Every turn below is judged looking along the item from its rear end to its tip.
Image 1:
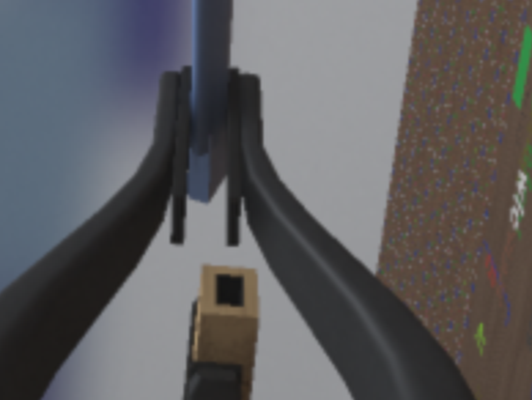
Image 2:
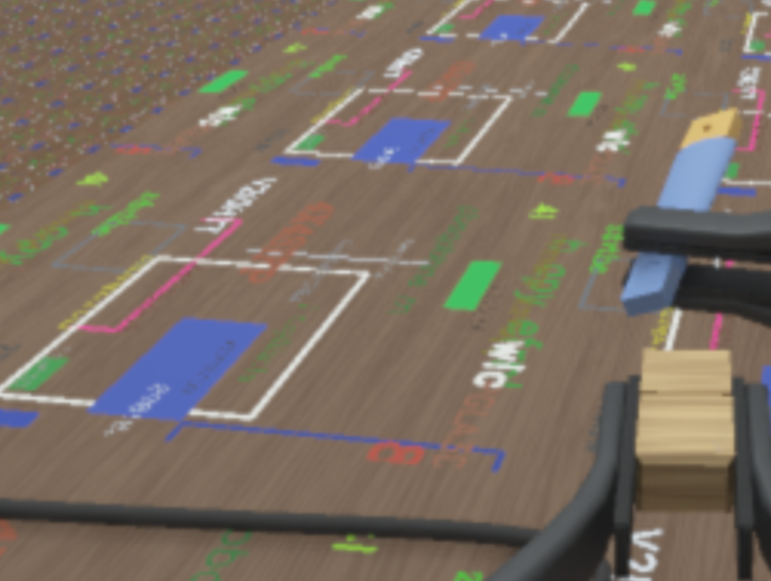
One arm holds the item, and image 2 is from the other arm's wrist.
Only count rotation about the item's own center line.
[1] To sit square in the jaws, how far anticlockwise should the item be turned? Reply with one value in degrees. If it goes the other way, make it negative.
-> 22
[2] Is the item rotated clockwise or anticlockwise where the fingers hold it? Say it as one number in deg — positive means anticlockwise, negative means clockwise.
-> -22
